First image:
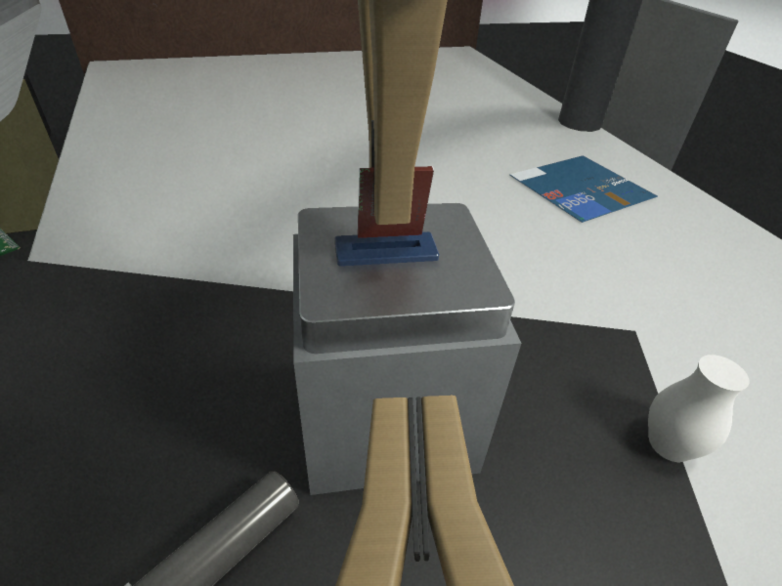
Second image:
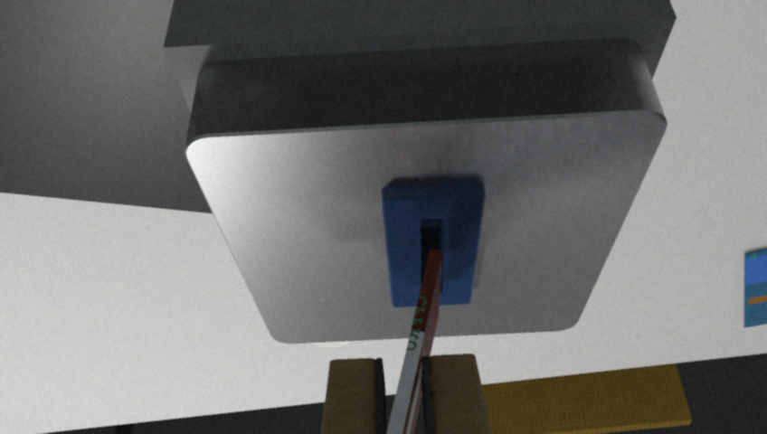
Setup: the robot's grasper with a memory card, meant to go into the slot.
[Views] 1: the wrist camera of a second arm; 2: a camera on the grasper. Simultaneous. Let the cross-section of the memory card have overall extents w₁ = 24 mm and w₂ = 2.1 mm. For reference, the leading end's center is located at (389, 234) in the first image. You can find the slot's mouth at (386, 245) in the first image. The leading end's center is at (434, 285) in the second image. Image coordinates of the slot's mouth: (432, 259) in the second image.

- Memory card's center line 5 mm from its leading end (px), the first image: (390, 225)
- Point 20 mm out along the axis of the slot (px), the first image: (388, 198)
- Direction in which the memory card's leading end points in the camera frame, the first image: [-0.09, 0.56, 0.82]
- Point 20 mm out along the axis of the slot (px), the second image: (441, 366)
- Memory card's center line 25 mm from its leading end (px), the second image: (403, 424)
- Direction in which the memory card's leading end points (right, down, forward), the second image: [0.23, -0.81, 0.54]
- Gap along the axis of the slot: 4.6 mm
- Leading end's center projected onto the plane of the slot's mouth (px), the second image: (432, 262)
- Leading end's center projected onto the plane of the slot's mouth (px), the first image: (389, 244)
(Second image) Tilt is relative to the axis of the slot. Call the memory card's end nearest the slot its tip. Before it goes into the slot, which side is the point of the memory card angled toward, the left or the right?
It's angled toward the right.
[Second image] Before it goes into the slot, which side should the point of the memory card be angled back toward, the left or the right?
It should be angled back toward the left.
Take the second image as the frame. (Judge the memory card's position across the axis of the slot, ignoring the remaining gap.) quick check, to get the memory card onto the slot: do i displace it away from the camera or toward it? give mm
toward the camera, 1.1 mm
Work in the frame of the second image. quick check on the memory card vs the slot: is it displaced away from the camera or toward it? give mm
away from the camera, 1.1 mm
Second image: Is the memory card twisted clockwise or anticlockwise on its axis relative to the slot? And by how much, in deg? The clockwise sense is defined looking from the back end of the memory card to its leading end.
Clockwise, 1°
